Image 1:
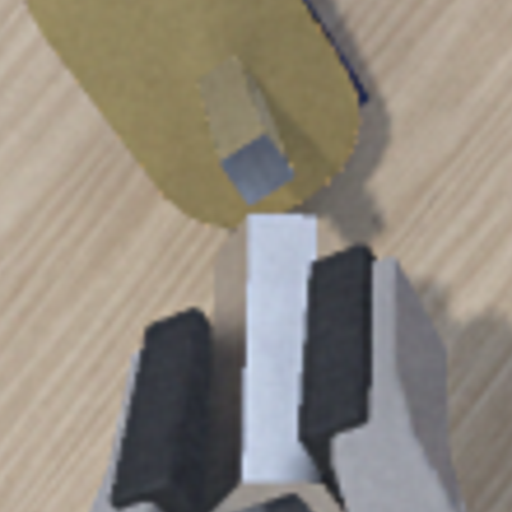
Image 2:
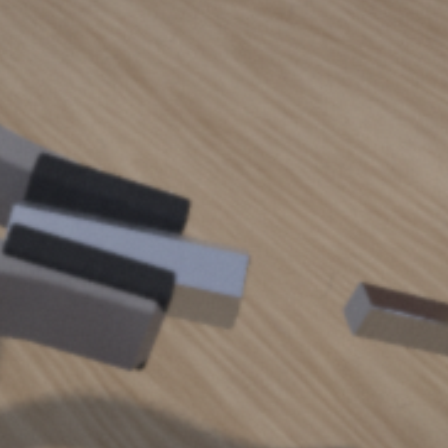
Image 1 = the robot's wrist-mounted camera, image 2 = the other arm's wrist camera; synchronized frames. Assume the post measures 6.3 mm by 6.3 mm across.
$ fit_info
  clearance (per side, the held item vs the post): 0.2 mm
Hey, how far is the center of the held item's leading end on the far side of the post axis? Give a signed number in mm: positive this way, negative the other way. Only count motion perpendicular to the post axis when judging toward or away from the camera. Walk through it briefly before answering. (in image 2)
Image 2: leading end at [240, 289], post at [356, 308]
Image 1: leading end at [280, 256], post at [257, 169]
Let g be the gap along the axis, d the offset away from image 2's camera, and s the offset downward in image 2
s ≈ 1.1 mm
In image 2 it looks 17.7 mm out along the axis: 0.87 g + 0.5 d = 17.7
In image 1 it looks -0.7 mm across the axis (right is positive): -0.64 d + 0.77 s = -0.7
Solving: g = 19.0 mm, d = 2.4 mm
Answer: +2.4

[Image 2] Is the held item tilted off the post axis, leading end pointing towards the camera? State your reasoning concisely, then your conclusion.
If it were straight, the held item would be seen about 66° from end-on
It's seen about 85° from end-on
Its back end leans 85 - 66 = 19° away from the camera, so its leading end points towards the camera
Answer: yes

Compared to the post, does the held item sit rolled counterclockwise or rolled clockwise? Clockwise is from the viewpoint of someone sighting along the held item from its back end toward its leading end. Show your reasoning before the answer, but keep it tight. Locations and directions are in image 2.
Across its leading end, its midline runs from [231, 319] to [250, 258]
Matched to the post, that would run from [231, 321] to [250, 256]
So it's rolled about 4° clockwise
Answer: clockwise

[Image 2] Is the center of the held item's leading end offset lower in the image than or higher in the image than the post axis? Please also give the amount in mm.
lower, 1.1 mm

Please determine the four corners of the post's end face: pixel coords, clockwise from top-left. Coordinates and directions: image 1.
[218, 163], [265, 132], [296, 176], [249, 206]

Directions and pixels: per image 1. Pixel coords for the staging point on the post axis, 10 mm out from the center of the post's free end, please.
[268, 200]

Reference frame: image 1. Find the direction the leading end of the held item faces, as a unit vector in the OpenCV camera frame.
[-0.05, -0.70, 0.71]

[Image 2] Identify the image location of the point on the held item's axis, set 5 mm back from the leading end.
[208, 282]

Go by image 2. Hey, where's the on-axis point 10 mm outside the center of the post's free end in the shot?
[301, 295]

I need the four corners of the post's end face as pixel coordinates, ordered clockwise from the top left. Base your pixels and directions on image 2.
[360, 280], [372, 306], [352, 336], [342, 310]

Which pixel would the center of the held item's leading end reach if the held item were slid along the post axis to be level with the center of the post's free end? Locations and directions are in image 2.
[347, 313]

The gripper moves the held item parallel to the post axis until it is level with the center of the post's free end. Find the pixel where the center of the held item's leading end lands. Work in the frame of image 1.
[258, 192]

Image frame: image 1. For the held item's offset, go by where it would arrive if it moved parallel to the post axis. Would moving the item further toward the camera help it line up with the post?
Yes
